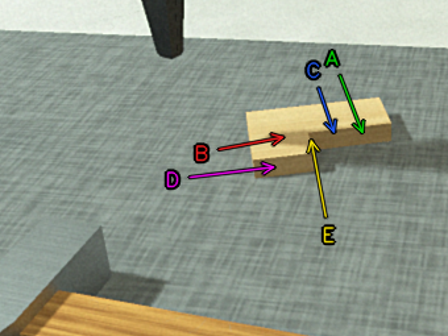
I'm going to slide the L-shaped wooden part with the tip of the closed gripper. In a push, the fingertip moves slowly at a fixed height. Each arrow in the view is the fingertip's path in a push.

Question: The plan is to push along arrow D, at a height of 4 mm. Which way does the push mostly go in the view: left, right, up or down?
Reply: right

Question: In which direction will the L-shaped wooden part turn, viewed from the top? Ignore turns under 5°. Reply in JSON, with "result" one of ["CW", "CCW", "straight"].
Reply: {"result": "CCW"}
